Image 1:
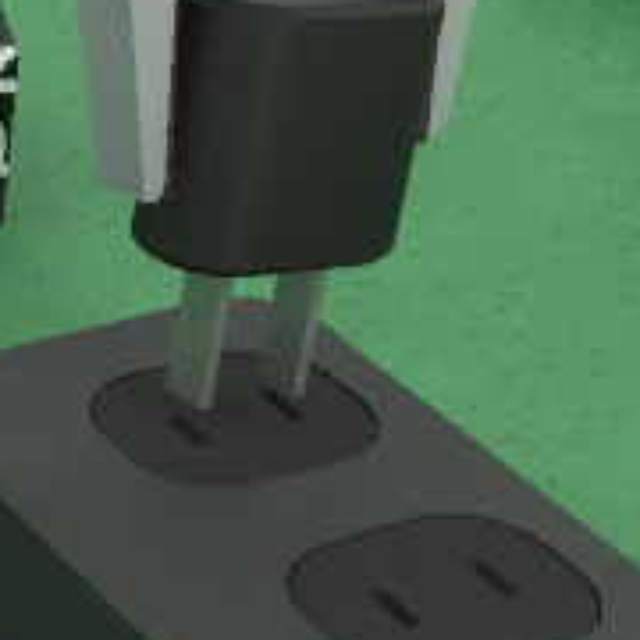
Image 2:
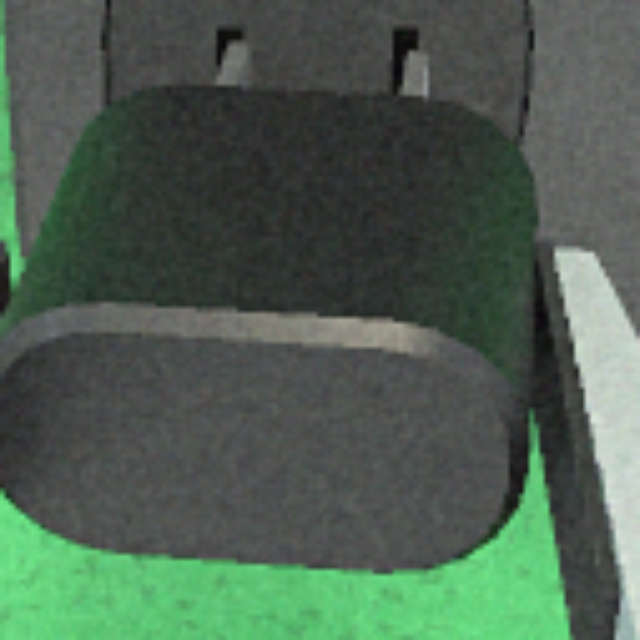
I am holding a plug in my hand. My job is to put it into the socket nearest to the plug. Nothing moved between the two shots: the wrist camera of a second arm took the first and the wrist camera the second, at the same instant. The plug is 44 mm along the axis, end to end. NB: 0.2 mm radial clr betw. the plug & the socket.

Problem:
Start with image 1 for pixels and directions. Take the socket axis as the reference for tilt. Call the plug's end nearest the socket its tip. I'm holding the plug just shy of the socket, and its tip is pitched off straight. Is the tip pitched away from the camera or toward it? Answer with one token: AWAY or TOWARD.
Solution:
TOWARD
